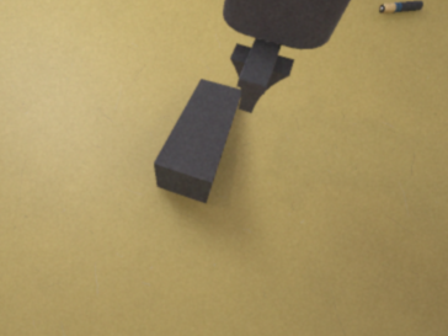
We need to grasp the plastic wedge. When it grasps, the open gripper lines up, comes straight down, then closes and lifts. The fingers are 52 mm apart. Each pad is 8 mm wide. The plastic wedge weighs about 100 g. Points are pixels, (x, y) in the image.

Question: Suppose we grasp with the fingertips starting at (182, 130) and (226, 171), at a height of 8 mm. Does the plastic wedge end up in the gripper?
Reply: No
